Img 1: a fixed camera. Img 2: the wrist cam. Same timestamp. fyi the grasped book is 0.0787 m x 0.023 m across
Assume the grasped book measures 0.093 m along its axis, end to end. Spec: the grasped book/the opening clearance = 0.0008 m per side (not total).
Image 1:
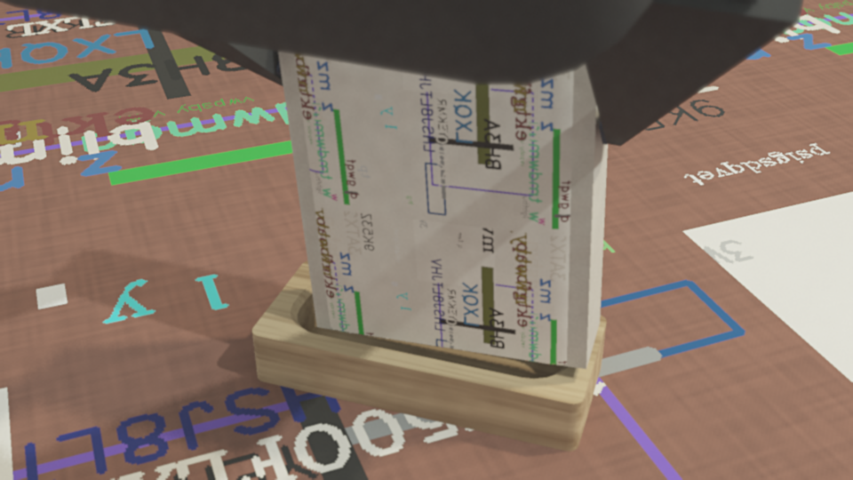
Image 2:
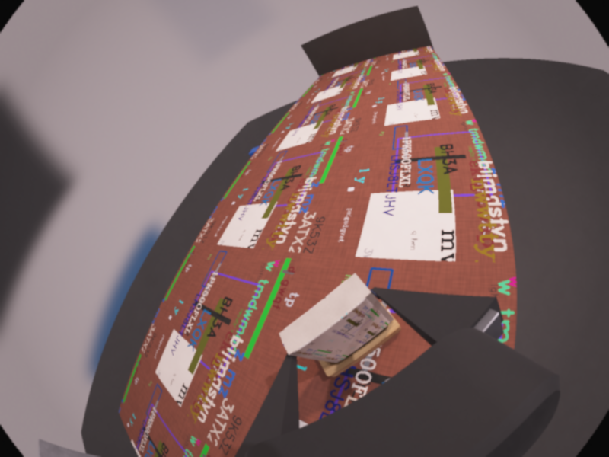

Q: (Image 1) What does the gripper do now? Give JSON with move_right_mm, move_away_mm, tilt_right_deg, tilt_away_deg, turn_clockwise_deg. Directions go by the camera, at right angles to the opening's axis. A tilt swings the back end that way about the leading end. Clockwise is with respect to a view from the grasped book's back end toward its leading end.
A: {"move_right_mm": -7.2, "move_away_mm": 2.6, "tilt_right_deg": 3, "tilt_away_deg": 0, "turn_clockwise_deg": 1}
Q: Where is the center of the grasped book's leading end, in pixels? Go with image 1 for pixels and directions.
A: (455, 324)
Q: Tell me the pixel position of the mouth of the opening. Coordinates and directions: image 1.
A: (430, 325)
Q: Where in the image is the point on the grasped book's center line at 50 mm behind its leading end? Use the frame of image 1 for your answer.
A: (447, 170)
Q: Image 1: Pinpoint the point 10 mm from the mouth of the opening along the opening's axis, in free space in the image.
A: (430, 297)
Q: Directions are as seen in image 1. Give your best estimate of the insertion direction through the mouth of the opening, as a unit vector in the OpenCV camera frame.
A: [0.00, 0.84, 0.54]
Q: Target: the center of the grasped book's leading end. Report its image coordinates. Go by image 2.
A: (360, 335)
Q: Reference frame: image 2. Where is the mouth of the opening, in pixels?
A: (354, 339)
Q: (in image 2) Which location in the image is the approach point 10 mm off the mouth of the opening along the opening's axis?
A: (352, 337)
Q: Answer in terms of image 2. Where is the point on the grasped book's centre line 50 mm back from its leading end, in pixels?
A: (343, 327)
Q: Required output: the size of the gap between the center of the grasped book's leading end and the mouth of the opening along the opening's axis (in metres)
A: 0.002 m
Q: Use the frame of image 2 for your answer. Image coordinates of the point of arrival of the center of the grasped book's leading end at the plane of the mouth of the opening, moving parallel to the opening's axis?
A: (360, 335)
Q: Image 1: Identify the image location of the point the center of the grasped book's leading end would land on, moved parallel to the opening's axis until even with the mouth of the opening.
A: (455, 330)
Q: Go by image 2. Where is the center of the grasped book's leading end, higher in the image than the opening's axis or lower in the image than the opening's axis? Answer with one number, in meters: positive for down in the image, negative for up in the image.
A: -0.003
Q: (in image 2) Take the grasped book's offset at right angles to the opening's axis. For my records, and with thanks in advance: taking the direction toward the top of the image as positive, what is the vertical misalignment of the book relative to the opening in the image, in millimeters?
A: +3 mm
